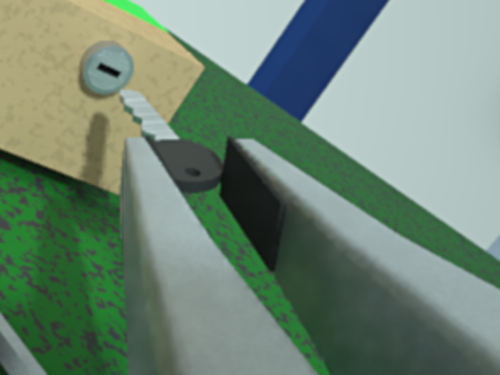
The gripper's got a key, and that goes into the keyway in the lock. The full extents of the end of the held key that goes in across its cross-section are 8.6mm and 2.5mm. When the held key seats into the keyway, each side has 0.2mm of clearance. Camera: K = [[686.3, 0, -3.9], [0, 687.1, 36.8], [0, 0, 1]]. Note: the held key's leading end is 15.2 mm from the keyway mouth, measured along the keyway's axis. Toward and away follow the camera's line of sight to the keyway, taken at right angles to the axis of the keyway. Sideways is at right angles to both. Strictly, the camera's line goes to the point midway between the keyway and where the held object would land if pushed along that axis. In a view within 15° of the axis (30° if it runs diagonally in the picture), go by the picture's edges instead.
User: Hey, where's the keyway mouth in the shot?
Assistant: (108, 70)
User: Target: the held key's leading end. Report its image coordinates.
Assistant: (123, 93)
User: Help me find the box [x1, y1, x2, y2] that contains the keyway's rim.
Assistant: [96, 62, 121, 78]
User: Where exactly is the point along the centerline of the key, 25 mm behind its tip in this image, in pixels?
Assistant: (155, 132)
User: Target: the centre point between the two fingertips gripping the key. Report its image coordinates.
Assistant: (184, 165)
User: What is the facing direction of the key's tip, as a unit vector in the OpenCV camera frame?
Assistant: [-0.19, -0.38, 0.91]
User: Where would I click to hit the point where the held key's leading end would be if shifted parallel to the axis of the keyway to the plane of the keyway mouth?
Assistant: (108, 73)
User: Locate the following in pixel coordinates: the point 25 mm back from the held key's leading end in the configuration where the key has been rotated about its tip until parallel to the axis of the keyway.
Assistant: (153, 132)
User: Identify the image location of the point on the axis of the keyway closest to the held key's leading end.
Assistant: (124, 90)
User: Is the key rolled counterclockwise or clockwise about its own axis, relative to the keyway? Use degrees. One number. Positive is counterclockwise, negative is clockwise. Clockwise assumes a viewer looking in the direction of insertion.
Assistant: 26.3
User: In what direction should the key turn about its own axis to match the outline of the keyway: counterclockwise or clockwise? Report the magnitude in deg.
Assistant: 26.3° clockwise
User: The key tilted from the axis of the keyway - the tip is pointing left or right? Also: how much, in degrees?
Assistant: 0.8° left
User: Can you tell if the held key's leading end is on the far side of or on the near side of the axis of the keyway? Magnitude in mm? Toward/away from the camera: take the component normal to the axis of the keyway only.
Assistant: 0.8 mm to the far side
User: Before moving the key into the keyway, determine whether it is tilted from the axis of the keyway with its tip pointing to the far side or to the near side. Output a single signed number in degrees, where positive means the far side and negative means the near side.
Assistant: -1.4
